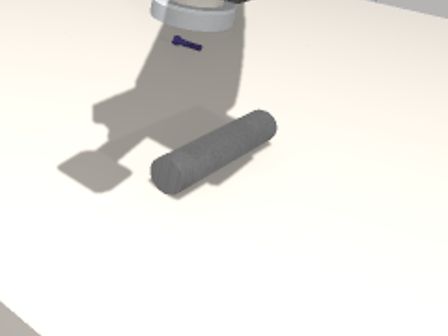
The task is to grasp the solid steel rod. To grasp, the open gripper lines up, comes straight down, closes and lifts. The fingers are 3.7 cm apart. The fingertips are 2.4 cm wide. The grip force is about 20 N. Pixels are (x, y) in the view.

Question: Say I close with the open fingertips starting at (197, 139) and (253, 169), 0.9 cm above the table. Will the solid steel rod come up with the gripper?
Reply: Yes
